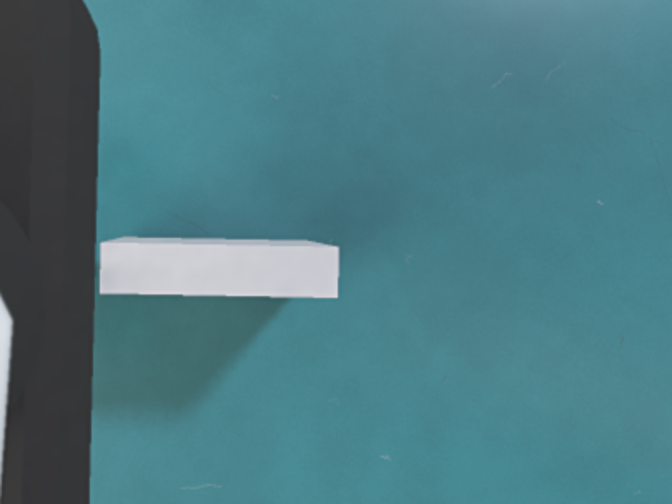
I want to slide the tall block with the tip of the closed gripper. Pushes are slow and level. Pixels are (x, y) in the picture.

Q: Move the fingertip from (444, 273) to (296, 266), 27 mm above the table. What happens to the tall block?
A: It slides along with almost no turn.
